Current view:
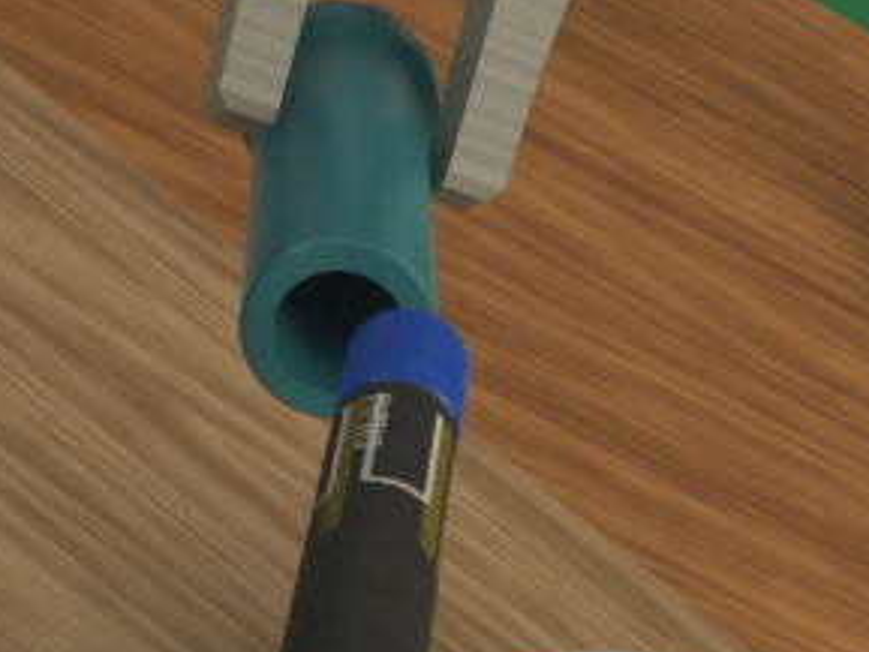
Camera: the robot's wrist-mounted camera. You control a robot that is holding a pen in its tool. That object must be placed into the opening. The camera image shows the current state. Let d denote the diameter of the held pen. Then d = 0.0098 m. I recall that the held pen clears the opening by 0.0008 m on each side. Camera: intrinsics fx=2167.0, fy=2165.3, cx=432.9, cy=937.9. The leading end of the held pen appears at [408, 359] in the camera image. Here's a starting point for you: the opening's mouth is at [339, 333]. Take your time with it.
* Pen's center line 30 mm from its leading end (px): [370, 569]
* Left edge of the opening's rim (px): [271, 334]
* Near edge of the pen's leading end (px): [408, 314]
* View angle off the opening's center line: 28 degrees
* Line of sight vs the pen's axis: 29 degrees
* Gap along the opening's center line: 10.9 mm
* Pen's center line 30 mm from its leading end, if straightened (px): [417, 570]
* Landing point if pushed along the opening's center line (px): [406, 294]

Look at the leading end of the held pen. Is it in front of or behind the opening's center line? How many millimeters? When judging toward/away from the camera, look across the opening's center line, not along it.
In front, 3.5 mm

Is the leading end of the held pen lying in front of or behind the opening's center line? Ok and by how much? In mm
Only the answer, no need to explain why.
In front, 3.5 mm

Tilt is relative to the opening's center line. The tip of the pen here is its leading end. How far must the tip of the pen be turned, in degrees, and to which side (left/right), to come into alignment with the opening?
6 degrees, left

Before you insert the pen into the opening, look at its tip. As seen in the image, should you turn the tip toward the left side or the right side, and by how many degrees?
The left side, 6 degrees

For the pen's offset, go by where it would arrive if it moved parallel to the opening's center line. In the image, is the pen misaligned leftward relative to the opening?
No
